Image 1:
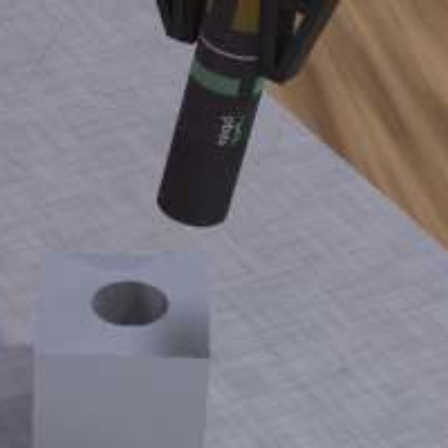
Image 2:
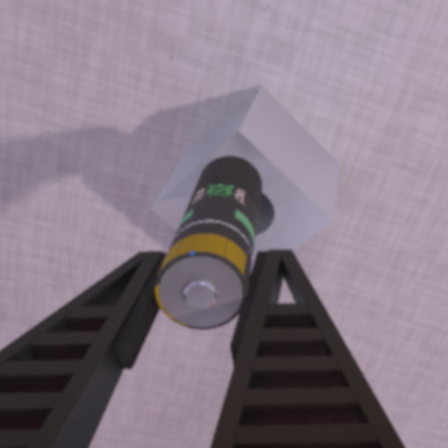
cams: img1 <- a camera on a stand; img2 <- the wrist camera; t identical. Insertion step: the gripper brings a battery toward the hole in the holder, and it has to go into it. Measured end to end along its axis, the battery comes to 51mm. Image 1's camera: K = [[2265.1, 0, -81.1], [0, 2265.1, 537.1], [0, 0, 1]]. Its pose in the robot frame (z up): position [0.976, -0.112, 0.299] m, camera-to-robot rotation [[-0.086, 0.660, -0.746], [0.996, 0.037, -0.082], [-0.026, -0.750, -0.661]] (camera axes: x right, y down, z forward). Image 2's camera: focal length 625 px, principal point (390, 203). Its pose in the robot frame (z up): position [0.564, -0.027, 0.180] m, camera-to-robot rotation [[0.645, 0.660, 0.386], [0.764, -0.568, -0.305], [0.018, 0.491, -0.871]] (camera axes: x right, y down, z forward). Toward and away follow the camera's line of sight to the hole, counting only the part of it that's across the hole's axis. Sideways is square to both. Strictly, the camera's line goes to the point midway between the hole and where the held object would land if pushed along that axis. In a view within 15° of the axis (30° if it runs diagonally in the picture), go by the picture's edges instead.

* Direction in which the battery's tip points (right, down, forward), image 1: [-0.15, 0.74, 0.65]

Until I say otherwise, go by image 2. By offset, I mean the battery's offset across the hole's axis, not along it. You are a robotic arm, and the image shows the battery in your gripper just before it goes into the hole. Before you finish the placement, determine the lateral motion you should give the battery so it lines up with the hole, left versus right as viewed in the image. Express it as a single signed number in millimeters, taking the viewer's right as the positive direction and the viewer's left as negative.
+6 mm
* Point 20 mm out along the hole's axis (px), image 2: (230, 253)
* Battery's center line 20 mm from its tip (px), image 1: (215, 120)
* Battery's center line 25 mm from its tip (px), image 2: (219, 228)
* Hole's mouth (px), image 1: (129, 303)

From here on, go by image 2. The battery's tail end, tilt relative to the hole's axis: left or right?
Right

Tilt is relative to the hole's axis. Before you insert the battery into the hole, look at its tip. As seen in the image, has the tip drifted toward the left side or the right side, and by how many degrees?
The left side, 3.2 degrees
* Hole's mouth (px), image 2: (245, 211)
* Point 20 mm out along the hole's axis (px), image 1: (133, 218)
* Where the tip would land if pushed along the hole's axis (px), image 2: (243, 156)
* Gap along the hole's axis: 15 mm
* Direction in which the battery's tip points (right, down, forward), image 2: [-0.14, -0.37, 0.92]
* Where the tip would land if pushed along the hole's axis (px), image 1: (187, 271)
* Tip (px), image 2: (231, 184)

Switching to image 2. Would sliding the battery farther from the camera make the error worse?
No

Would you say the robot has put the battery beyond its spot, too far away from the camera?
No

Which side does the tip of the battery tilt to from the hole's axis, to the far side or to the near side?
Far side

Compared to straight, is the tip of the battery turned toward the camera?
No
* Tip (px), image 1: (191, 208)
